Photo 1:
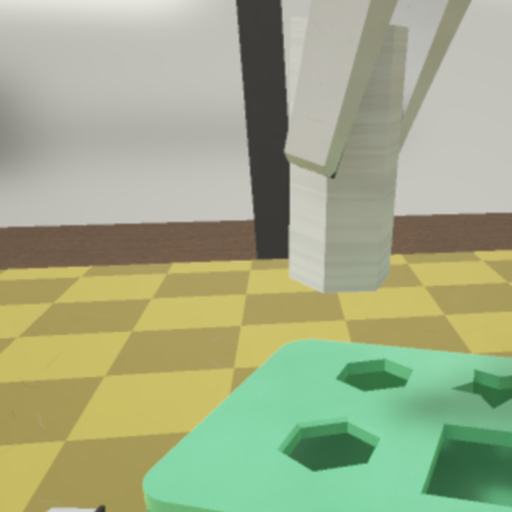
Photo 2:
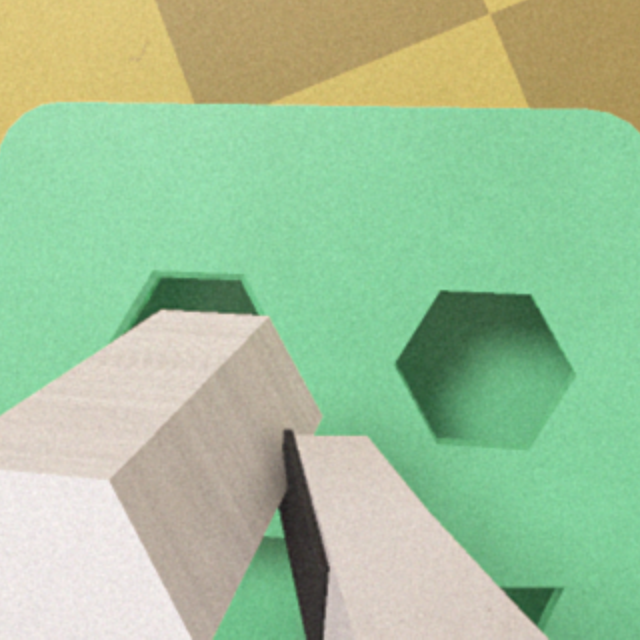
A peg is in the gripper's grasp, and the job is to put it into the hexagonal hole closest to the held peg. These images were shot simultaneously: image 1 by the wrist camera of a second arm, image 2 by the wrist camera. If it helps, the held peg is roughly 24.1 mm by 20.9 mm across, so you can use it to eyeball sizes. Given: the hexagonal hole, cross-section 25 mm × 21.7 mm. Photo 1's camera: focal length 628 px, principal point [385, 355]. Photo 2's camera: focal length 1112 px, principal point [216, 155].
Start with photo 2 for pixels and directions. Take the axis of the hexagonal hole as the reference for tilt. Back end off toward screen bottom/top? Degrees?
Toward screen bottom, 5°
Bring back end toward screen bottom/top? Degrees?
Toward screen top, 5°
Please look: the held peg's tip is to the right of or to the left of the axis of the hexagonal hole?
right
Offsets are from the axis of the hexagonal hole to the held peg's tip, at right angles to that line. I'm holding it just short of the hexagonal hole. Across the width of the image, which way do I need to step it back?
To the left.
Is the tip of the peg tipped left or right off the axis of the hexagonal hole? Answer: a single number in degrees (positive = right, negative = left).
+3
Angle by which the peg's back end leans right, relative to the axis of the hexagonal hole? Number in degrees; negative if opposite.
-3
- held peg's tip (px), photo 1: [340, 276]
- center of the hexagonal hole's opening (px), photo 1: [332, 441]
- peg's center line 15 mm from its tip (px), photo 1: [343, 213]
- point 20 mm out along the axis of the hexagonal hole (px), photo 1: [329, 368]
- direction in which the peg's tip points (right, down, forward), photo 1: [-0.07, 0.89, 0.45]
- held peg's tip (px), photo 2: [213, 407]
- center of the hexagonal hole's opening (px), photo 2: [195, 353]
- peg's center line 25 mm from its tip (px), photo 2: [147, 483]
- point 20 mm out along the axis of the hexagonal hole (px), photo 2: [164, 374]
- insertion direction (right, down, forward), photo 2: [0.18, 0.04, 0.98]
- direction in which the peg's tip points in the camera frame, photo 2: [0.23, -0.05, 0.97]
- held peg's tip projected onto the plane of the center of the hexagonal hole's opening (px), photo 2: [264, 357]
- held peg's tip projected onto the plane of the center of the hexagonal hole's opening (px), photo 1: [344, 422]
